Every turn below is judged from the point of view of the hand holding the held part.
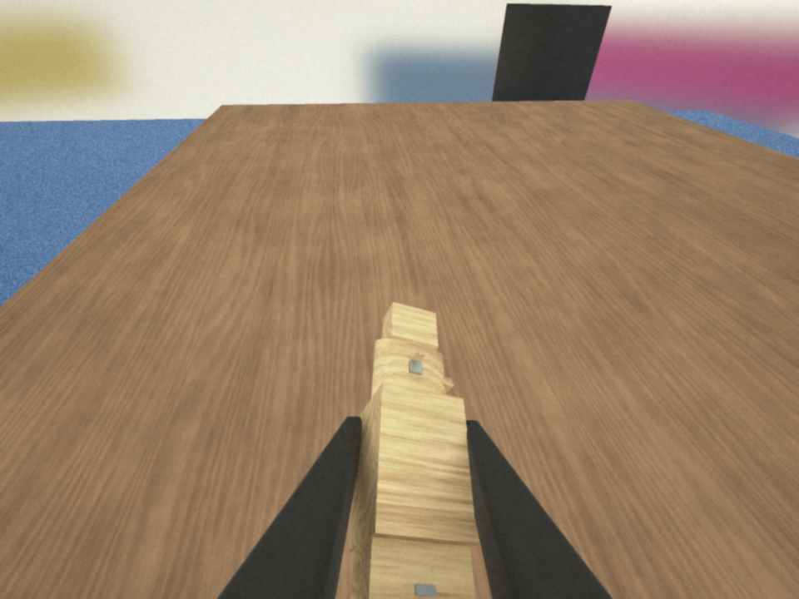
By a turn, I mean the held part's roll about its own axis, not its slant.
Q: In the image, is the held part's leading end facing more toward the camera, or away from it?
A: away
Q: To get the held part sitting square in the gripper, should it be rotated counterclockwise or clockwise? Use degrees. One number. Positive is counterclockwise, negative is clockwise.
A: 20
